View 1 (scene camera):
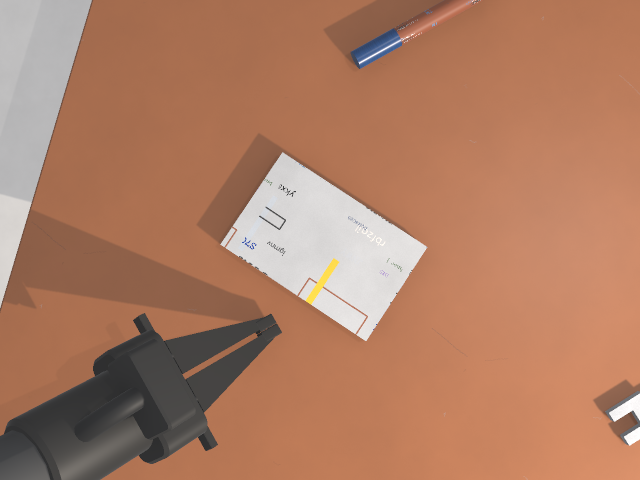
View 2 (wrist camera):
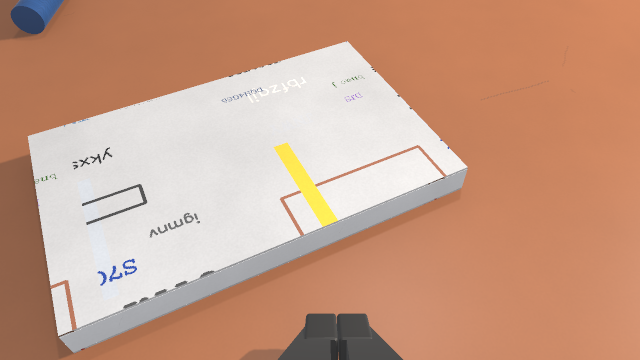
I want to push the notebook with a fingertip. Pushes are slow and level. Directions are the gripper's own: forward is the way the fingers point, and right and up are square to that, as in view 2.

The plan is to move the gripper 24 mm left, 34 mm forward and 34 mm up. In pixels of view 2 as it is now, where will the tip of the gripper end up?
(265, 199)

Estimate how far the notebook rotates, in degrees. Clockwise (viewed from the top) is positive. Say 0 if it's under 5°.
0

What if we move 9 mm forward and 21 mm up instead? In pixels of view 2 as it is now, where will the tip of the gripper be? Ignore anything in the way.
(335, 249)

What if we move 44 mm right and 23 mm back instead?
(517, 358)
